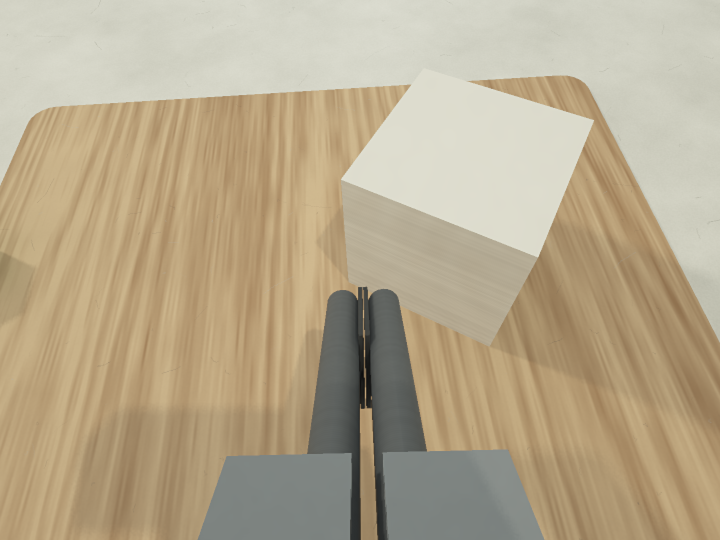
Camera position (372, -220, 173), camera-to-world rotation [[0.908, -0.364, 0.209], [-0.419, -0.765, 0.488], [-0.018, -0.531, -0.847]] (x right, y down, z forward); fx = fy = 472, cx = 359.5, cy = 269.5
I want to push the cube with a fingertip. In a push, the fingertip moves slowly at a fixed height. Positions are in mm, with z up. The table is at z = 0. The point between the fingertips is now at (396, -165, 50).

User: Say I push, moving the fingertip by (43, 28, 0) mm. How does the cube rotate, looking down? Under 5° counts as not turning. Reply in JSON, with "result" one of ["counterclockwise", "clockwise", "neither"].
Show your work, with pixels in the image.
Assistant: The push goes from (363, 319) to (443, 202).
In the image, it goes mostly up.
The center of mass is at (457, 210). Projected to the push's height, it's at (465, 176).
The push's line passes through the center of mass.
Pushing up, through the center of mass, slides it with almost no turn.
Answer: {"result": "neither"}

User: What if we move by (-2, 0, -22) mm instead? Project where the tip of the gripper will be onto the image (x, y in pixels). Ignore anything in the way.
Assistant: (359, 350)

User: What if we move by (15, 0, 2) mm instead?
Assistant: (410, 296)

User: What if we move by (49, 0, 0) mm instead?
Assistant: (507, 258)
